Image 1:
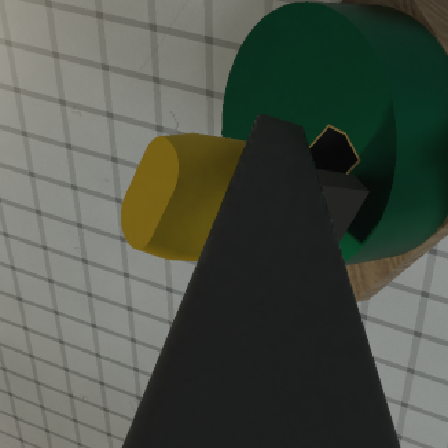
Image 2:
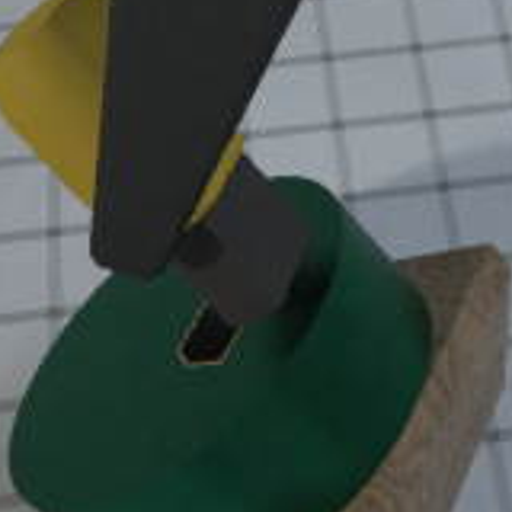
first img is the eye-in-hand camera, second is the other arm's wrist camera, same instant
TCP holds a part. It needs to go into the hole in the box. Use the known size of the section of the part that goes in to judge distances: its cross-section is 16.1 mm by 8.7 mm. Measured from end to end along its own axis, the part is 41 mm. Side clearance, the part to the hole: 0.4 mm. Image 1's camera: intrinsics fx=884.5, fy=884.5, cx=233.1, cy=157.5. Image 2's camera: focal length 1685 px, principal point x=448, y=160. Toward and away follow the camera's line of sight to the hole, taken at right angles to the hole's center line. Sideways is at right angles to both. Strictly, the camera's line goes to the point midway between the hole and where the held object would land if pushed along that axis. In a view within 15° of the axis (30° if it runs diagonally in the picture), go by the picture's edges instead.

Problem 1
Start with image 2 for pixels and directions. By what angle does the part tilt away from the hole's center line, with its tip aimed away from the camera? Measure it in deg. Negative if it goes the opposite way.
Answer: -10
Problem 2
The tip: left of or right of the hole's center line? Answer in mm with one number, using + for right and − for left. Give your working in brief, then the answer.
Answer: Tip at x=271, y=284, hole at x=226, y=309
Gap along the axis ≈ 2.7 mm
Pushed straight in, it lands at x=285, y=298
Its miss has a component of 49.5 px right
Scale that way ≈ 8.44 px/mm
Offset = 49.5 / 8.44 = 5.9 mm
So: +5.9
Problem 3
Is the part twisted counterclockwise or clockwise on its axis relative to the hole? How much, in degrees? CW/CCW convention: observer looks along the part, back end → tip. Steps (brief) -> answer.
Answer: Across its tip, its midline runs from x=244, y=300 to x=298, y=267
Matched to the hole, that would run from x=249, y=291 to x=293, y=276
So it's rolled about 21° counterclockwise
So: 21° counterclockwise
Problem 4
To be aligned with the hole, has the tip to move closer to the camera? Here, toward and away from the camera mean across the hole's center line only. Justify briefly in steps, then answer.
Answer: Image 2: tip at x=271, y=284, hole at x=226, y=309
Image 1: tip at x=336, y=213, hole at x=323, y=164
Let g be the gap along the axis, d the offset away from image 2's camera, and s the offset to the right in image 2
s ≈ 5.9 mm
In image 2 it looks -1.6 mm out along the axis: 0.89 g + 0.45 d - 0.01 s = -1.6
In image 1 it looks 9.1 mm across the axis (down is positive): -1.0 d + 0.05 s = 9.1
Solving: g = 2.7 mm, d = -8.8 mm
So: No
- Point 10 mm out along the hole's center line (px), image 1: x=282, y=168
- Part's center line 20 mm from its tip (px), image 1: x=251, y=204
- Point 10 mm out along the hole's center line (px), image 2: x=173, y=255
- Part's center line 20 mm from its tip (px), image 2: x=156, y=160
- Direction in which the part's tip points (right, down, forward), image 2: [0.61, 0.73, 0.31]
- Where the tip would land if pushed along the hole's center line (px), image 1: x=347, y=211
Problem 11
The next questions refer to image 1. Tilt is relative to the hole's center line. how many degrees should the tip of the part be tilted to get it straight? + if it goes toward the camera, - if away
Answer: +2°
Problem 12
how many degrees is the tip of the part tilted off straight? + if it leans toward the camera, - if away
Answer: -2°
